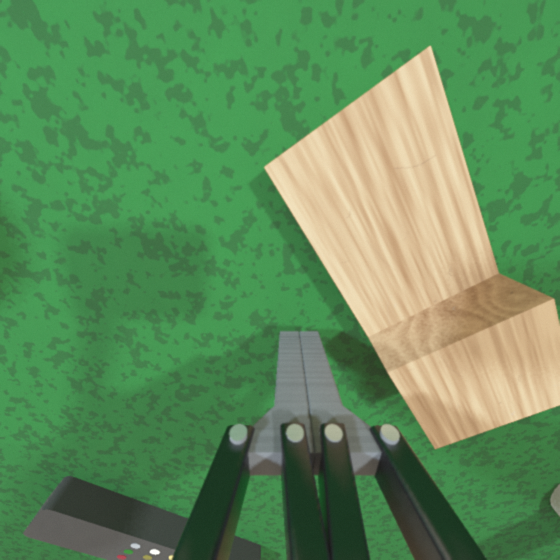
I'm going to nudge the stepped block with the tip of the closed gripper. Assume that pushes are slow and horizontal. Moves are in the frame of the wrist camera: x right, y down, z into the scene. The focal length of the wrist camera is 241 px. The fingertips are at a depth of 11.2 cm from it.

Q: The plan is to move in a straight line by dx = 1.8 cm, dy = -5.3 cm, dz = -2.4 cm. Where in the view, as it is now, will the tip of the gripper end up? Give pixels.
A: (351, 211)

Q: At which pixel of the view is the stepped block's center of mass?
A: (428, 306)

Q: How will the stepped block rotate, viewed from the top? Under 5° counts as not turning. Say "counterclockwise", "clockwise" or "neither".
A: clockwise

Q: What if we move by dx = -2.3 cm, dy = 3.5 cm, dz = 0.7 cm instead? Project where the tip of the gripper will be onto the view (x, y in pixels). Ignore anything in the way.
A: (250, 409)

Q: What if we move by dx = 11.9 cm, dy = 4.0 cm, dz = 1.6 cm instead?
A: (520, 408)

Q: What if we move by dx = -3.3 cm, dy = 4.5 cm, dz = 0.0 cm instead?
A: (227, 437)
